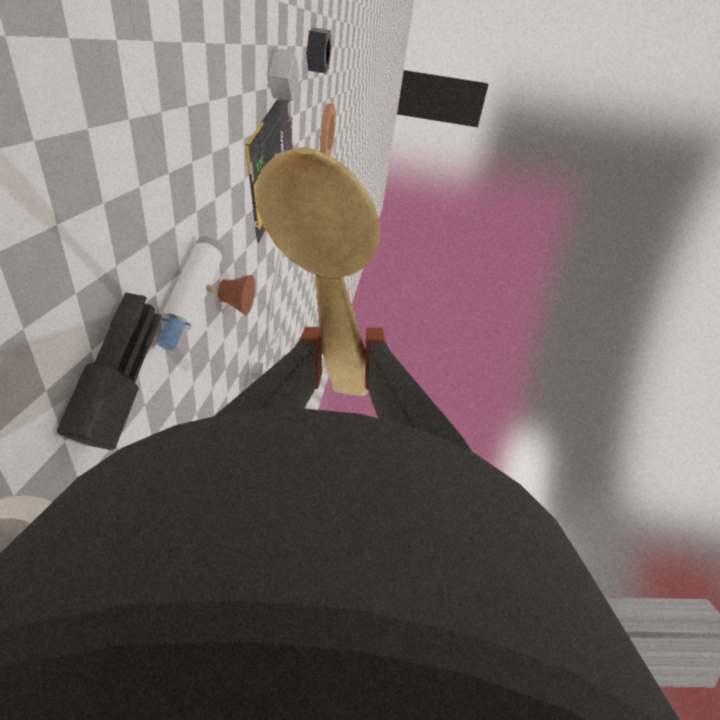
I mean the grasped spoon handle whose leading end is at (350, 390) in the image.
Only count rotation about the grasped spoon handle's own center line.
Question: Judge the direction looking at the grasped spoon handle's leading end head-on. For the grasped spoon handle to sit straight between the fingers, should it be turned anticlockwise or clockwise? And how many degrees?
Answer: Clockwise, 8.8°
